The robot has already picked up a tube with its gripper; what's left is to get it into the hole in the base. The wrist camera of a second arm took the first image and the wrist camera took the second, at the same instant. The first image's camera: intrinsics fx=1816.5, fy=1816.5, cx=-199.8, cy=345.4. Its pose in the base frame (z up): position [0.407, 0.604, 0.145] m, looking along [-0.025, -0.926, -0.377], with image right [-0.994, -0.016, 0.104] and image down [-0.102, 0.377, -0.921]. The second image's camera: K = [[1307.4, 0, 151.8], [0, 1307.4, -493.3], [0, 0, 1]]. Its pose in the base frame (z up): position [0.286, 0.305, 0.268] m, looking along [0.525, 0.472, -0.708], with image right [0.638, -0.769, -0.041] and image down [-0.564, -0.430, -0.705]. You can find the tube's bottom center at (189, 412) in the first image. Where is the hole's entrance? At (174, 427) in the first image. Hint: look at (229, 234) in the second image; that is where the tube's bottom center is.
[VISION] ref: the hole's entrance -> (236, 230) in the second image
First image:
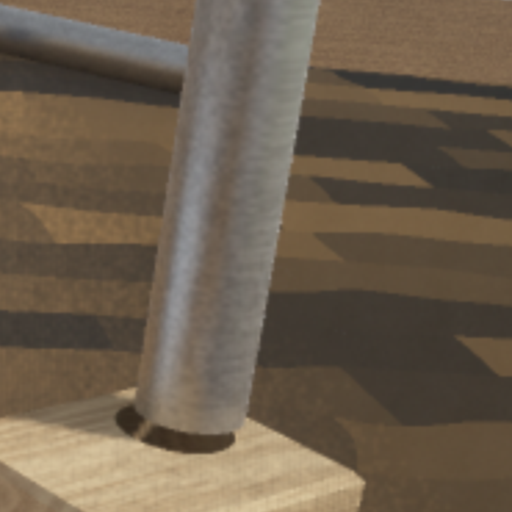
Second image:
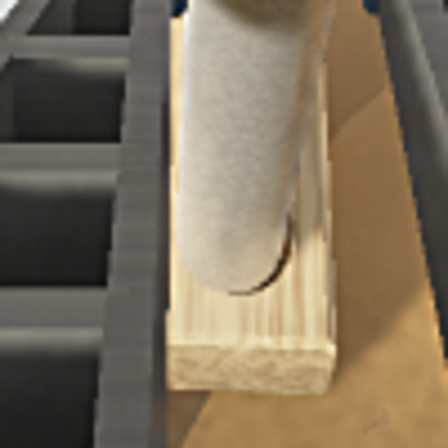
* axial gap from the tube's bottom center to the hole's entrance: 2.9 mm
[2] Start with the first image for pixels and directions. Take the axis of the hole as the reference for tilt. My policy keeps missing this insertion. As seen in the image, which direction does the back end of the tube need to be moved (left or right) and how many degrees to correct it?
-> Right, 2.0 degrees
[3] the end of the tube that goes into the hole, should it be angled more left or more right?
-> left
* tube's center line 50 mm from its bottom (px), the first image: (241, 98)
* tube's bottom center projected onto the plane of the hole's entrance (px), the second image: (229, 239)
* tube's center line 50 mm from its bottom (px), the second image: (244, 116)
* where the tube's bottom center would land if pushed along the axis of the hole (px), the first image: (186, 428)
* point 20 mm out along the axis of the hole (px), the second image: (237, 189)
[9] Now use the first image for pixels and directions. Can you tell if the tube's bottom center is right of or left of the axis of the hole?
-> right
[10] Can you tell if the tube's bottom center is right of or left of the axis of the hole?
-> right
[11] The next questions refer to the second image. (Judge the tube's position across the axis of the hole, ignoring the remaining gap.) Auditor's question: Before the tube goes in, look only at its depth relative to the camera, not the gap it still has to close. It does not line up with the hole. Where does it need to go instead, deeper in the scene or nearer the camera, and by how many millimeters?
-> Deeper in the scene, 1.4 mm
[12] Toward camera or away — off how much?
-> 1.4 mm toward the camera.
